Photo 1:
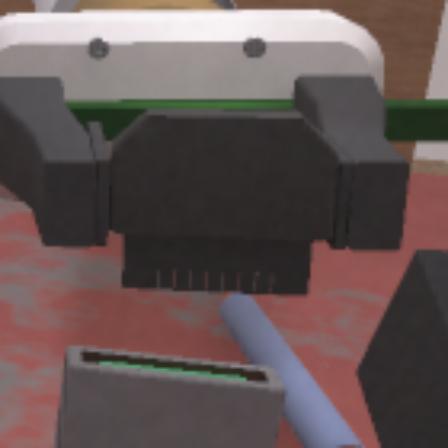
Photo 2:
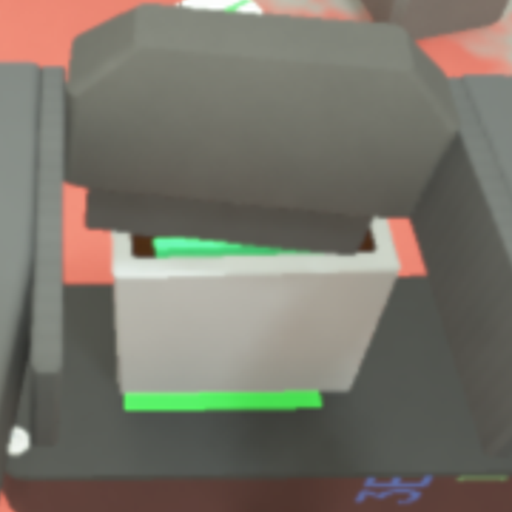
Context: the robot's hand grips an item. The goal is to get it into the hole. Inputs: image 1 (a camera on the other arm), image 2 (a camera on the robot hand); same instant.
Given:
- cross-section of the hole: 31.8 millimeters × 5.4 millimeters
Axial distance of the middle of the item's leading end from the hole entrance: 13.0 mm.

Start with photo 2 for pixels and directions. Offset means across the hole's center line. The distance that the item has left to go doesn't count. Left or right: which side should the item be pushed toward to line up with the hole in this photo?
right
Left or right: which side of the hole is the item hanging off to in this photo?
left
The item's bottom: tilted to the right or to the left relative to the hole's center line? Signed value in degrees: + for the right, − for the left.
-5.1
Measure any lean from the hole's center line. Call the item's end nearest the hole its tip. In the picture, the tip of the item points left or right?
left
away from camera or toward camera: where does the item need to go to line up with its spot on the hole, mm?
away from camera, 7 mm
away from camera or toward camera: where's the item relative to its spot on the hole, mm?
toward camera, 7 mm
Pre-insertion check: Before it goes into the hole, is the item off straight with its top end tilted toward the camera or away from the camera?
Its top end is tilted 2.7° away from the camera.
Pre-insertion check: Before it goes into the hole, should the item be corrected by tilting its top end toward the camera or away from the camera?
Its top end should be tilted 2.7° toward the camera.
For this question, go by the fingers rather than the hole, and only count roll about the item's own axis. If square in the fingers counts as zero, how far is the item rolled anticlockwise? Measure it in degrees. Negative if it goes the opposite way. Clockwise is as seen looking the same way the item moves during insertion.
-5.2
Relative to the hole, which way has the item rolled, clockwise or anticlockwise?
Clockwise
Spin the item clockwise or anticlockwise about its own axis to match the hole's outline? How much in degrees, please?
Anticlockwise, 5.2°
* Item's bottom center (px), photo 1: [213, 287]
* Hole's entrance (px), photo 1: [173, 366]
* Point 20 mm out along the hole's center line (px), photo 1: [190, 257]
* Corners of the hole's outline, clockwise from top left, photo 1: [80, 350], [263, 370], [269, 383], [81, 362]
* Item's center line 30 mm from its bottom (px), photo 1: [223, 119]
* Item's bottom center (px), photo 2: [218, 226]
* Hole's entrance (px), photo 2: [250, 237]
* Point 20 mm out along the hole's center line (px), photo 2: [265, 145]
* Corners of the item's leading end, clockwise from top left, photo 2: [86, 195], [350, 222], [356, 258], [82, 230]
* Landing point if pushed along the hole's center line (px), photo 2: [211, 281]
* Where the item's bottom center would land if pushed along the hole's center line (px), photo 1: [201, 356]
